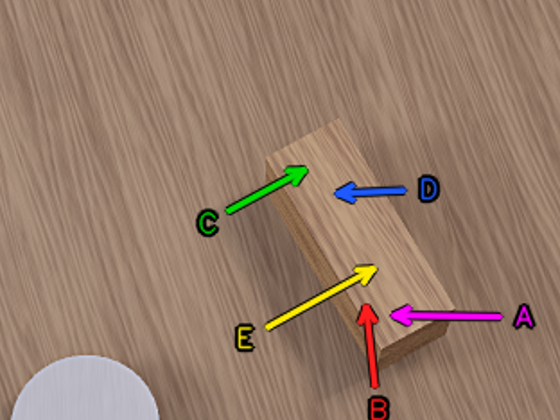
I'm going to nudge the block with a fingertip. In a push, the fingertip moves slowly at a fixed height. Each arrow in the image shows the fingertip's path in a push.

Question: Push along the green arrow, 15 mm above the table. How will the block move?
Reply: It slides, and turns clockwise by about 30° (seen from above).

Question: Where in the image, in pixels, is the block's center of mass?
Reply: [357, 247]
